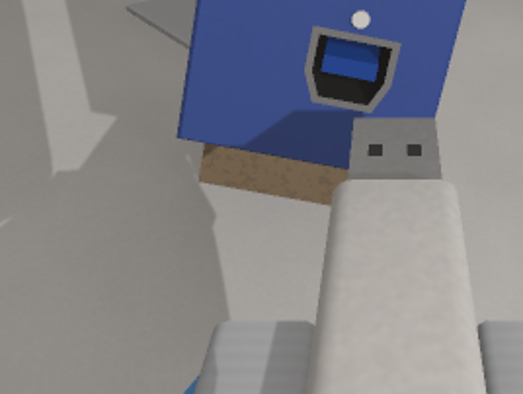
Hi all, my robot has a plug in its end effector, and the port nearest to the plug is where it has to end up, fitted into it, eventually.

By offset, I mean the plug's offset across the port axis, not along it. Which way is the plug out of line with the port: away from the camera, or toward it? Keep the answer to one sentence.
It is out of line away from the camera.
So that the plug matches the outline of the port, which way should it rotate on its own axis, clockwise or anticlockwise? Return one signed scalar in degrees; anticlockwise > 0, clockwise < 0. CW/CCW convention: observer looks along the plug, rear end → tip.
-12
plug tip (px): (394, 149)
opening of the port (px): (349, 71)
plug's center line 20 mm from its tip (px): (395, 309)
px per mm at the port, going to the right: 8.7
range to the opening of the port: 7.9 cm
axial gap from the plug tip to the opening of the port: 11.1 mm
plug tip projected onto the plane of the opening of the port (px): (394, 93)
